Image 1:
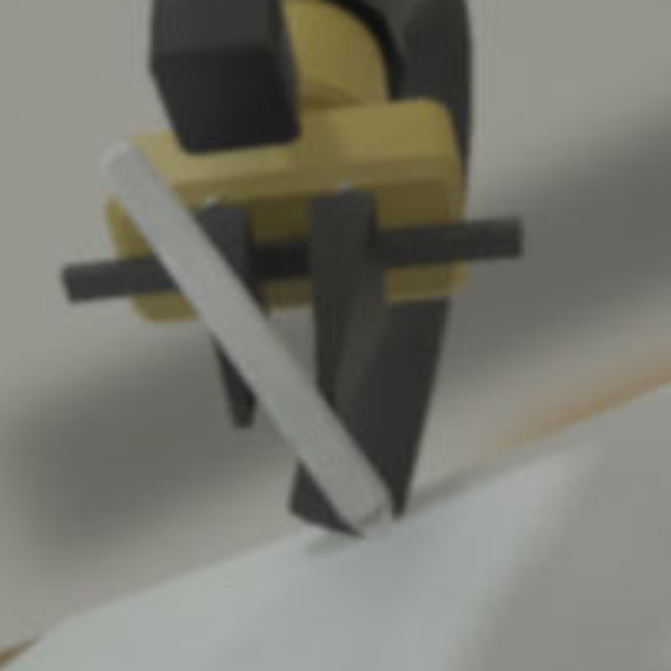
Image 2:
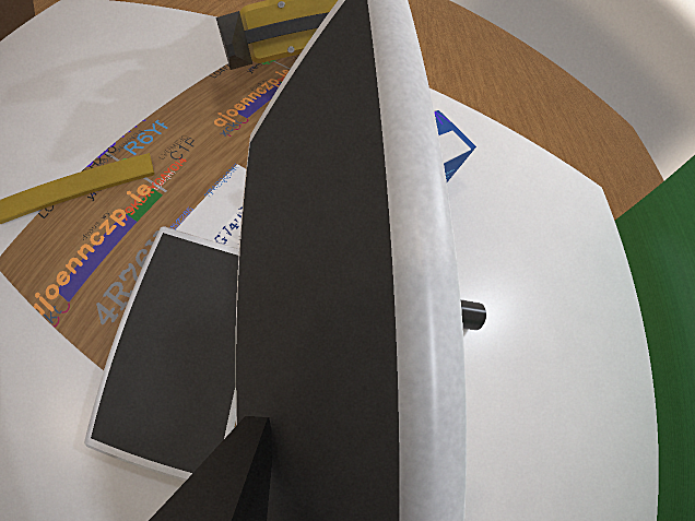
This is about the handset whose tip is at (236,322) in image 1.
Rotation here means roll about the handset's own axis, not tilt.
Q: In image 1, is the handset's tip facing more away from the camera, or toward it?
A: toward
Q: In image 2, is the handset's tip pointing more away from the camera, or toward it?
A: away
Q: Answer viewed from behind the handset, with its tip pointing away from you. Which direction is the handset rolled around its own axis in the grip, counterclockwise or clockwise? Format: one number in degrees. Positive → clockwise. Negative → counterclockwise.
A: 31
